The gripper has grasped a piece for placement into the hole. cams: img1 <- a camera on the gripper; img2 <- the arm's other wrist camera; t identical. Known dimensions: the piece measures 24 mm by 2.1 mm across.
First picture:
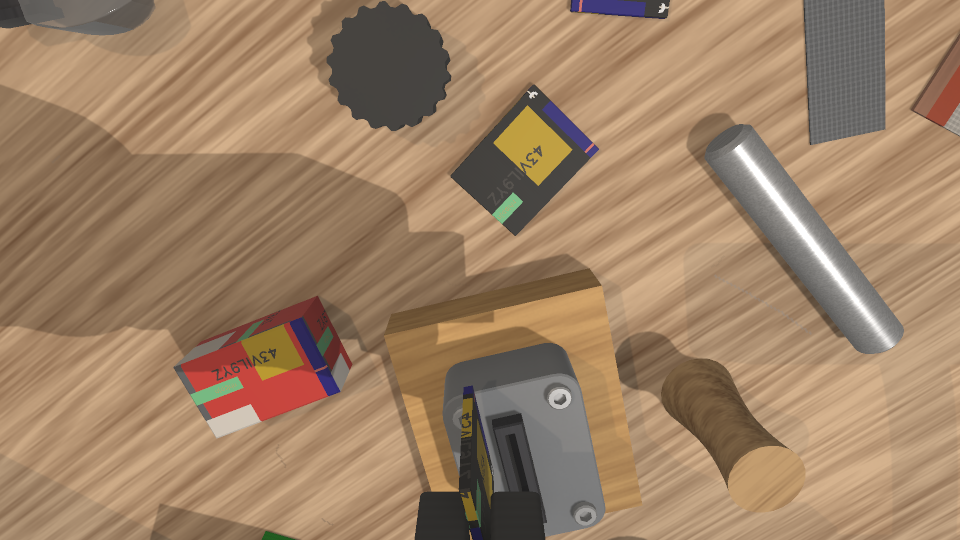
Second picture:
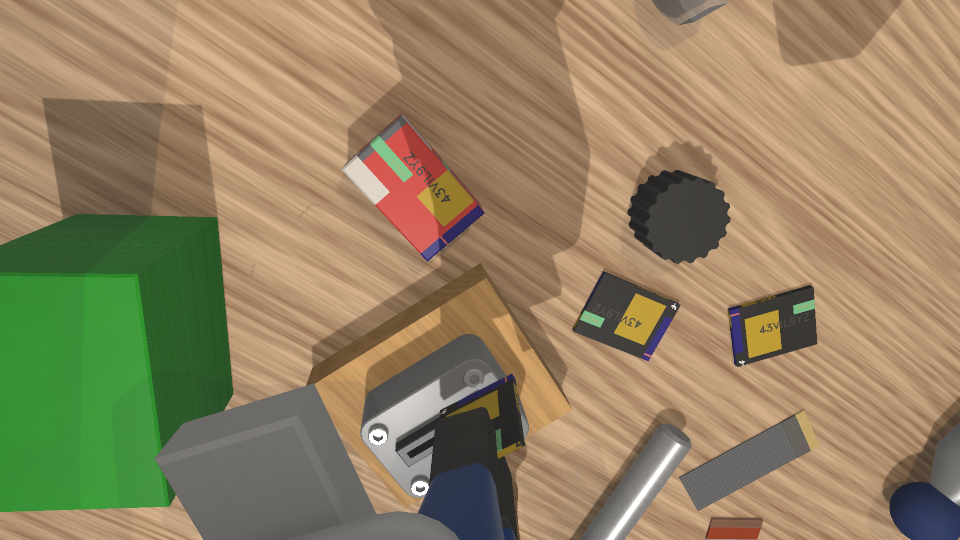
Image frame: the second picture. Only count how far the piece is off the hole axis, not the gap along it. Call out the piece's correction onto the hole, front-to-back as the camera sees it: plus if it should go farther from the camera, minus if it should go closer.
+12.7 mm
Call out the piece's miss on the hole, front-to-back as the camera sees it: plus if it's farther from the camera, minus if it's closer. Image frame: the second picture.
-12.7 mm
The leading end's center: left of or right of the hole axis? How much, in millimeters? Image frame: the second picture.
Right, 11.6 mm
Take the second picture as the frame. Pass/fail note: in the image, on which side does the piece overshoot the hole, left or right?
Right
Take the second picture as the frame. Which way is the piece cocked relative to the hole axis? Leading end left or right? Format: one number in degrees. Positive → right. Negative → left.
5
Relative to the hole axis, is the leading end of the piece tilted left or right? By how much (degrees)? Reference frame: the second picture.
Right, 5°
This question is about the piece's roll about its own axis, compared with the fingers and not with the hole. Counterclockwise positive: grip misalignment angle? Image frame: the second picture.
+12°
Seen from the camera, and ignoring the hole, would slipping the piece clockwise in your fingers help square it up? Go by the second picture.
Yes
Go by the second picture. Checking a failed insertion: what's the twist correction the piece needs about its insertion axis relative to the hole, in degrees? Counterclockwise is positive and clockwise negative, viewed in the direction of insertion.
2°
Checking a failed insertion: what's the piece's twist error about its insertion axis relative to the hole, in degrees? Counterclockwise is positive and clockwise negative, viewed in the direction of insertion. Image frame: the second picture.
-2°
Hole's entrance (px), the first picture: (520, 477)
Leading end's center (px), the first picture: (478, 429)
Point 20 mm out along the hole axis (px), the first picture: (529, 538)
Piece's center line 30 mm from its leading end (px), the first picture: (478, 532)
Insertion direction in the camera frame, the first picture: [-0.02, -0.28, 0.96]
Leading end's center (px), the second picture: (477, 394)
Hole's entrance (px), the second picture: (442, 435)
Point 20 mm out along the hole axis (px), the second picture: (446, 479)
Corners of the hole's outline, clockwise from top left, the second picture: (406, 453), (475, 411), (479, 417), (410, 458)
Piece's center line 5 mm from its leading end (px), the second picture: (477, 403)
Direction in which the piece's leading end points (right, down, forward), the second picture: [-0.01, -0.32, 0.95]
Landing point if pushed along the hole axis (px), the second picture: (476, 392)
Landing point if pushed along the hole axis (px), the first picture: (478, 426)
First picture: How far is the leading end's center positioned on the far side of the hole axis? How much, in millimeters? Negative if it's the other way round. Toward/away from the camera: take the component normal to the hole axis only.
-14.9
